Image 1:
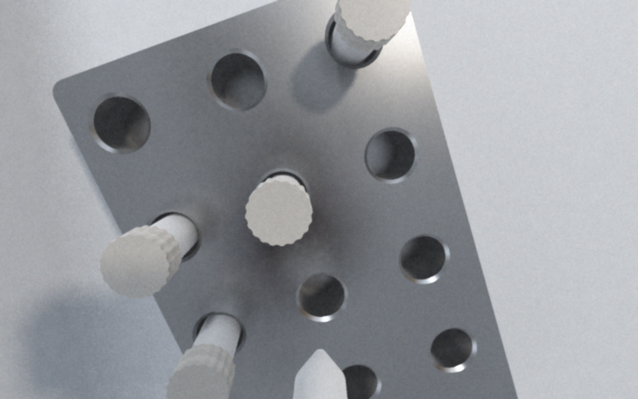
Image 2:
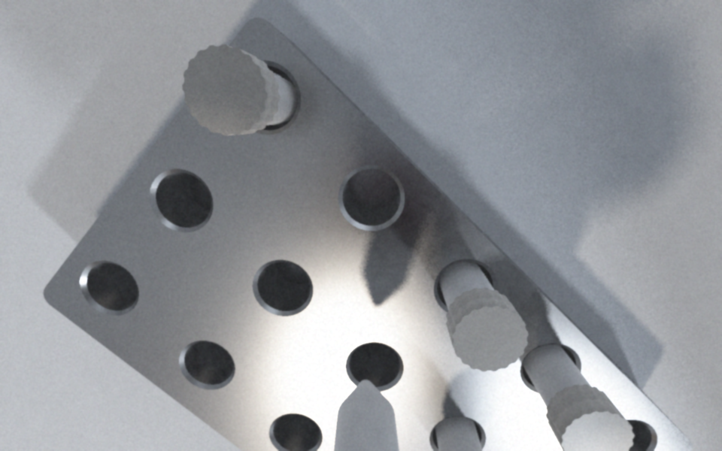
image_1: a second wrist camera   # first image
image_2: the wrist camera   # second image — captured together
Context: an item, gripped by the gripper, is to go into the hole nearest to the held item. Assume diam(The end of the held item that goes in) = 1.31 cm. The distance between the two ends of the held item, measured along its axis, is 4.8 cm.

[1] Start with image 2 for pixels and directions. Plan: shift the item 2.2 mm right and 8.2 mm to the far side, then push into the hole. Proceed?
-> Not yet. Swing the item's tail end 3° left and 4° to the far side, pivoting on its tip. Then make that move, and slide it straight in.
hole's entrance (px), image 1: (322, 297)
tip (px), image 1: (320, 353)
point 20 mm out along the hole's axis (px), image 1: (327, 329)
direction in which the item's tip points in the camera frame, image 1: [0.00, -0.22, 0.98]
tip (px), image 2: (365, 385)
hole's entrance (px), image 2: (374, 367)
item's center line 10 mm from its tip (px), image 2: (365, 411)
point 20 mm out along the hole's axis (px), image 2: (372, 415)
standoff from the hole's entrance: 19.2 mm
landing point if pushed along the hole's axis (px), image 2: (368, 343)
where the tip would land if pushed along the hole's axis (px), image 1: (316, 319)
